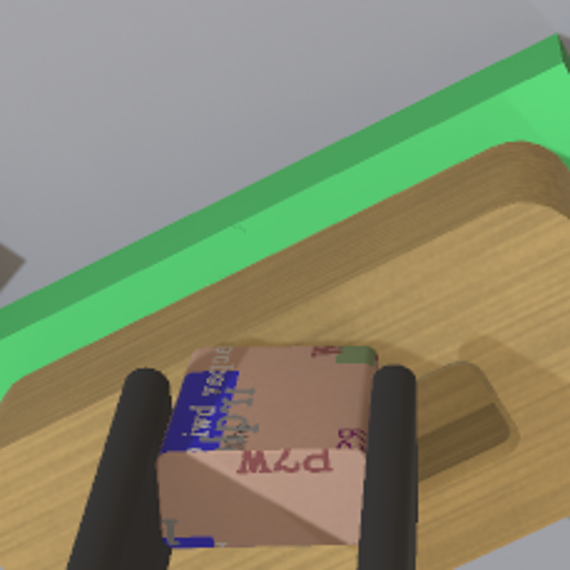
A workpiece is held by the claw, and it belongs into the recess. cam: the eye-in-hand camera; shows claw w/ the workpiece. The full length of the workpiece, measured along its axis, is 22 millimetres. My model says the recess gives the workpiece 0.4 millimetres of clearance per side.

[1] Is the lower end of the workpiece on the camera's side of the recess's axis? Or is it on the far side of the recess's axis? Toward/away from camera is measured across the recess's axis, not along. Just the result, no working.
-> camera's side

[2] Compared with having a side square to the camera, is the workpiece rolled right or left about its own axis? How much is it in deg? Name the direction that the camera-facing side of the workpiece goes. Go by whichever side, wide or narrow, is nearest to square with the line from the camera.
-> left, 12 deg

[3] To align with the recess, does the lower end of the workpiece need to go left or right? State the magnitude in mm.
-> right, 16.0 mm

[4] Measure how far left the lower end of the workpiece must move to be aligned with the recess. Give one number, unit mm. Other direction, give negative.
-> -16.0

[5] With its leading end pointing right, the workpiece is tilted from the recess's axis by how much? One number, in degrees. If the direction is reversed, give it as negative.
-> 0

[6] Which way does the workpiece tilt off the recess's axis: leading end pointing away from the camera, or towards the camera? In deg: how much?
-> 0 deg

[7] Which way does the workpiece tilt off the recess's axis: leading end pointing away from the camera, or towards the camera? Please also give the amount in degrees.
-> 0 deg

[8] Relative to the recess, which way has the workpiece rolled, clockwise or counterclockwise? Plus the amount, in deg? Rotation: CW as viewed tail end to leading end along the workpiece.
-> clockwise, 28 deg

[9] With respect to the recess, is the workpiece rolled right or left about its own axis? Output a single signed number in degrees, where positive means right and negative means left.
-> 28
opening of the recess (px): (410,442)
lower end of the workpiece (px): (286,390)
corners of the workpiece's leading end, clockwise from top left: (189,347), (378,344), (380,432), (196,435)
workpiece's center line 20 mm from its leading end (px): (266,487)
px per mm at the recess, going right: 7.9
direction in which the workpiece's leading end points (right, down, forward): [-0.07, -0.34, 0.94]
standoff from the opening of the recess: 2.5 mm
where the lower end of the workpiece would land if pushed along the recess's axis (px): (288,379)
